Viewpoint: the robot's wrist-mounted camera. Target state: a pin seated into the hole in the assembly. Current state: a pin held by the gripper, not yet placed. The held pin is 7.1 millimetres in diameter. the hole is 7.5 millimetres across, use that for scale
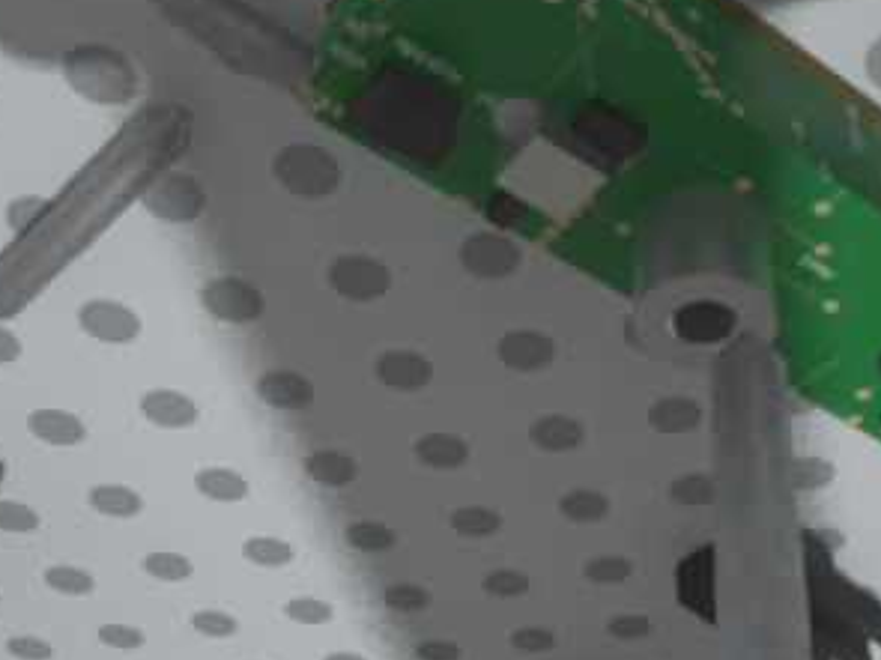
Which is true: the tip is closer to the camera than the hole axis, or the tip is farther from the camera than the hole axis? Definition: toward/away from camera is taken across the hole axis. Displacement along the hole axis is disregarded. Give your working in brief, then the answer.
Tip at (745, 334), hole at (704, 325)
Gap along the axis ≈ 16.0 mm
Pushed straight in, it lands at (739, 223)
Its miss has a component of 100.0 px closer to the camera
Scale that way ≈ 6.33 px/mm
Offset = 100.0 / 6.33 = 15.8 mm
Answer: Closer
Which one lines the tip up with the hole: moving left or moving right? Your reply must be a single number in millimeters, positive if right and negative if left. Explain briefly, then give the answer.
Tip at (745, 334), hole at (704, 325)
Gap along the axis ≈ 16.0 mm
Pushed straight in, it lands at (739, 223)
Its miss has a component of 38.7 px right
Scale that way ≈ 8.99 px/mm
Offset = 38.7 / 8.99 = 4.3 mm
Answer: -4.3
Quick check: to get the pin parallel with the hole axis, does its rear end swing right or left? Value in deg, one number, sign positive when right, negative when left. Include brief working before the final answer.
Tip at (745, 334)
30 mm back along its center line: (761, 617)
If it were straight, that would be at (761, 617)
The difference has a component of 0.0 px left
At about 12.8 px/mm, that's 0.0 / 12.8 = 0.0 mm
Its rear end leans asin(0.0 / 30) = 0° that way
Answer: 0
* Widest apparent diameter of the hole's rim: 64 px
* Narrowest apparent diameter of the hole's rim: 43 px
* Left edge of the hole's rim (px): (672, 326)
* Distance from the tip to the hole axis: 16.4 mm
